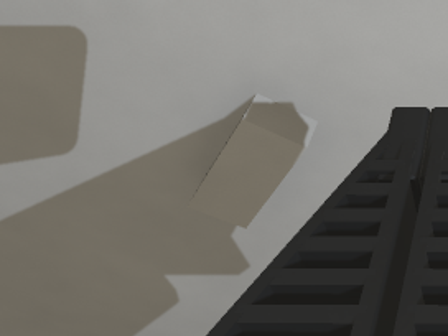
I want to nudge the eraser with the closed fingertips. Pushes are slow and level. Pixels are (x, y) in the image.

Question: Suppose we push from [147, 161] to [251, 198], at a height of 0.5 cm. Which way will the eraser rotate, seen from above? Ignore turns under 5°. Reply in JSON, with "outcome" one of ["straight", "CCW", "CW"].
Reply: {"outcome": "CCW"}
